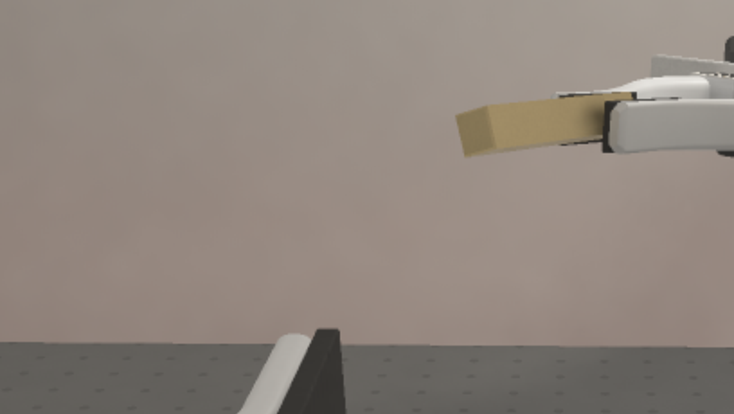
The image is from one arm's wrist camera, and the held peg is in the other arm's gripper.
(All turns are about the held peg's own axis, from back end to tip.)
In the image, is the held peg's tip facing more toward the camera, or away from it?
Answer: Toward
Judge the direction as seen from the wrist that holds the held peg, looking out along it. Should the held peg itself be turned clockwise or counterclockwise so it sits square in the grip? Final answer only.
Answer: Counterclockwise
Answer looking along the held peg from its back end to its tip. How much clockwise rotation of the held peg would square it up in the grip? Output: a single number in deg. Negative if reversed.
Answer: -19.3
